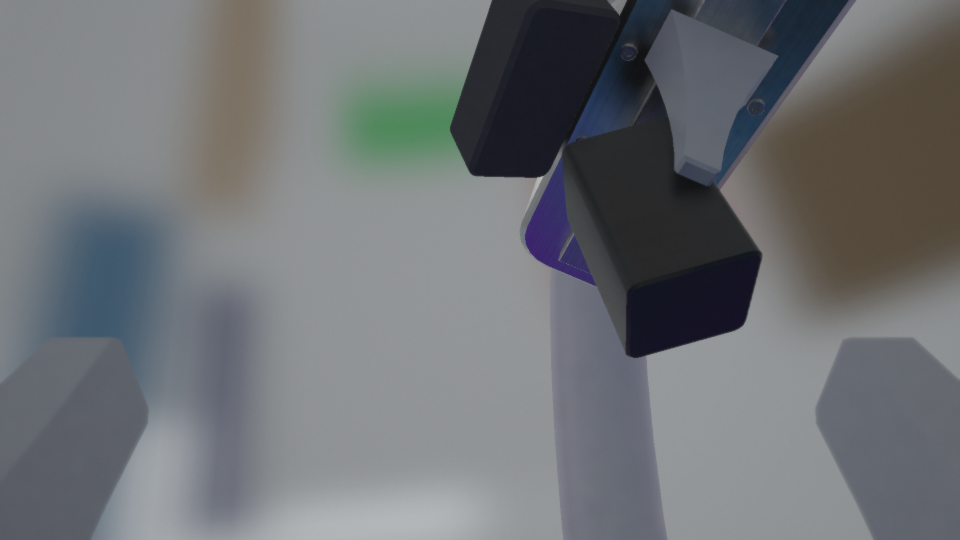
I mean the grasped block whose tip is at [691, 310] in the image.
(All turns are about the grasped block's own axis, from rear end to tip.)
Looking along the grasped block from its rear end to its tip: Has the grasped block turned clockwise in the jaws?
Yes

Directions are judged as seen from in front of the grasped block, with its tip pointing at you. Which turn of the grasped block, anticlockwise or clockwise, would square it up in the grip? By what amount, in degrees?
27° clockwise

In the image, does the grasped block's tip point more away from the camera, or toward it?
Toward
